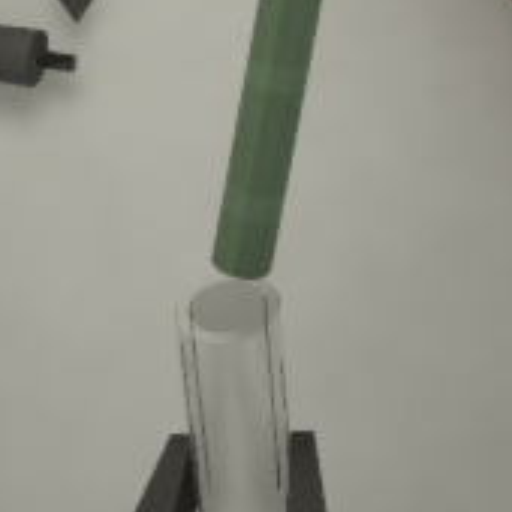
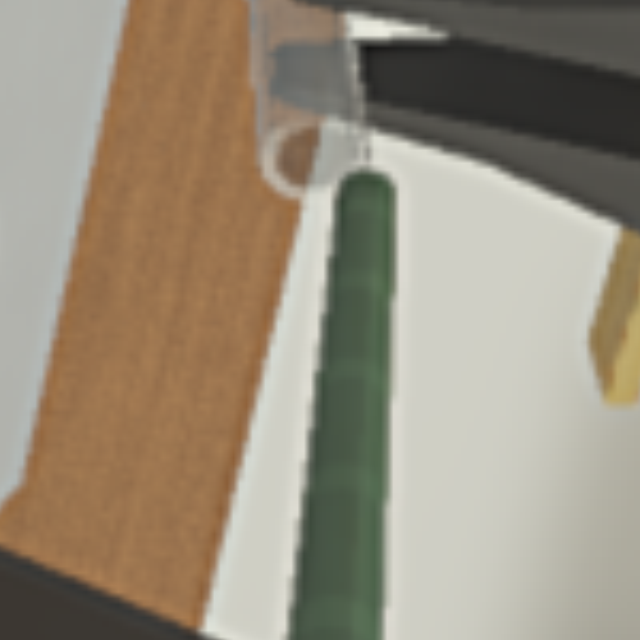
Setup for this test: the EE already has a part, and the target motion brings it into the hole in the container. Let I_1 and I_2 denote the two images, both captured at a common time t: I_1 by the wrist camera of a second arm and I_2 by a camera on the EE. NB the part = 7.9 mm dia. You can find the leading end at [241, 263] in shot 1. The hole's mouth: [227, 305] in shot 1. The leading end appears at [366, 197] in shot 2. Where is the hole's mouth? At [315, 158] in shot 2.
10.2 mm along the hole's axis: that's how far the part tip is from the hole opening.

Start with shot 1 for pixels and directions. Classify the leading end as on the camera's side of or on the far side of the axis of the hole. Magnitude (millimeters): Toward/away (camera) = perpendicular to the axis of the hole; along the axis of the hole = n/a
Camera's side, 5.6 mm
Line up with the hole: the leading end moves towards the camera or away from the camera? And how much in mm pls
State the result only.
Away, 5.6 mm
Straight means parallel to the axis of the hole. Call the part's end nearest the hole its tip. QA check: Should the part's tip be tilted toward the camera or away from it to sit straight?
The tip should be tilted 8° away from the camera.
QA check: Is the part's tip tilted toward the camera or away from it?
The tip is tilted 8° toward the camera.
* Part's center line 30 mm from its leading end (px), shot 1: [283, 35]
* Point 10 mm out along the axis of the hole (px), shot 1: [221, 241]
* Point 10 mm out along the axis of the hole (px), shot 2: [321, 213]
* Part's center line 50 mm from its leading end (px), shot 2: [348, 458]
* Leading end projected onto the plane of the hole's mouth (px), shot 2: [358, 141]
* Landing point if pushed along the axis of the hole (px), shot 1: [247, 331]
